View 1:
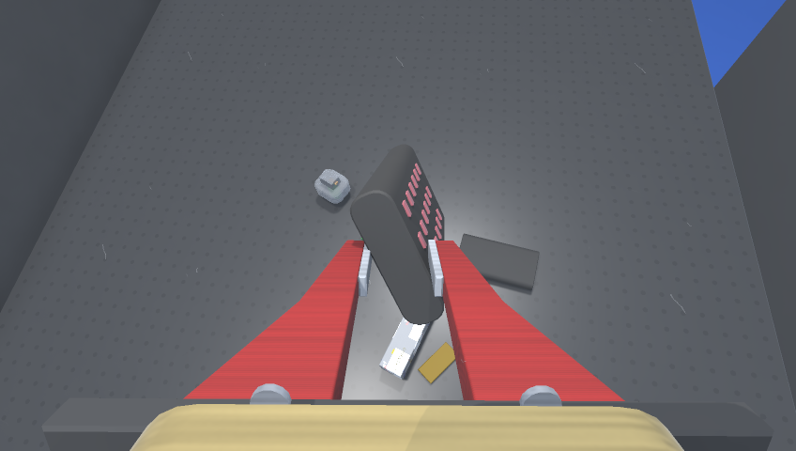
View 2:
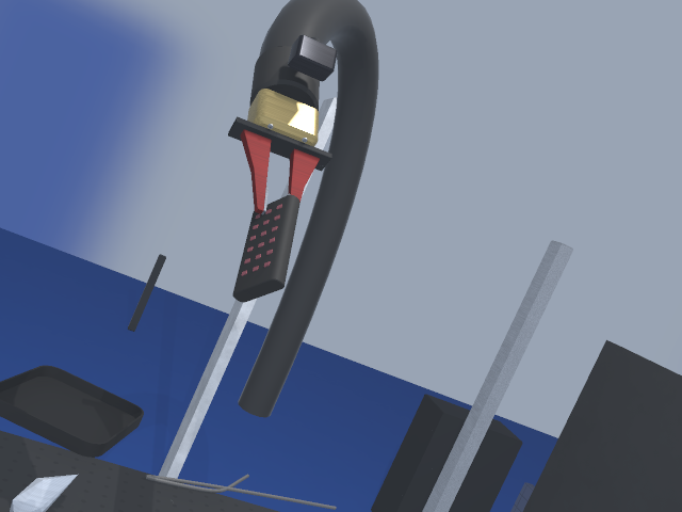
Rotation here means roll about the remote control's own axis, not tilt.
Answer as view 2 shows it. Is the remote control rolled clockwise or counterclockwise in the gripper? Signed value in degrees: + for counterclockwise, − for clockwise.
-26
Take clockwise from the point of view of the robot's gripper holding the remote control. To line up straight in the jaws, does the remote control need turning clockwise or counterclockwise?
Clockwise
